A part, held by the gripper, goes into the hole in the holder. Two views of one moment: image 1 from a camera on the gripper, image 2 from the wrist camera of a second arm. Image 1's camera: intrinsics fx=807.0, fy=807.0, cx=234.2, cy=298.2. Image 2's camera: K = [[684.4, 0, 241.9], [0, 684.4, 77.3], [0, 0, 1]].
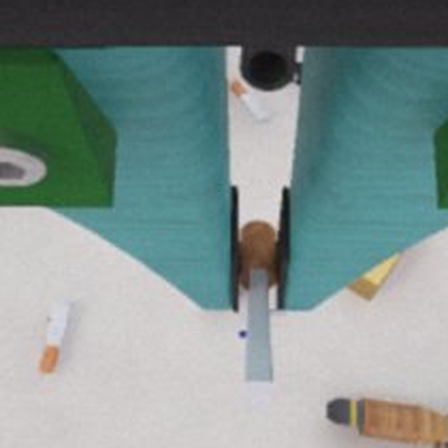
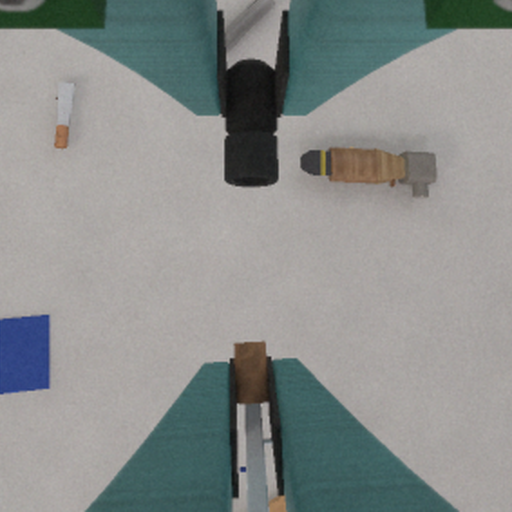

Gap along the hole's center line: 2.84 cm

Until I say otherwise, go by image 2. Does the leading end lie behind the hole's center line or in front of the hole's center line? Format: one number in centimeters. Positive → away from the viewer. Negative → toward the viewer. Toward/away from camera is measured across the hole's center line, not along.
+1.25

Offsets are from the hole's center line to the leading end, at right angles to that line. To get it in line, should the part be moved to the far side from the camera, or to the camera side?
To the camera side, 12.5 mm.
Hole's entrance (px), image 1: (267, 69)
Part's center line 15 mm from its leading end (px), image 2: (253, 429)
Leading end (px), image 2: (249, 342)
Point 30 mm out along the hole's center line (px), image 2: (252, 351)
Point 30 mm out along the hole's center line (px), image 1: (260, 184)
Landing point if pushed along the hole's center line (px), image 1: (264, 124)
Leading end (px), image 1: (257, 232)
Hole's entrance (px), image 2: (251, 181)
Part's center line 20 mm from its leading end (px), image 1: (258, 326)
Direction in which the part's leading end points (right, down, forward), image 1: [0.02, -0.78, 0.62]
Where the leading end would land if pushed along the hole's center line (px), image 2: (249, 195)

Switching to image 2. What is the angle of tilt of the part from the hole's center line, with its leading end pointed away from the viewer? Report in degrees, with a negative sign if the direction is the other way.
-0.4

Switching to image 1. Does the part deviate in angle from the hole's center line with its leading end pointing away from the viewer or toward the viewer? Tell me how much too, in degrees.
Toward, 0.2°

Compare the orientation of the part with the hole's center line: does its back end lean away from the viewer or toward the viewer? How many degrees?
Away, 0.2°
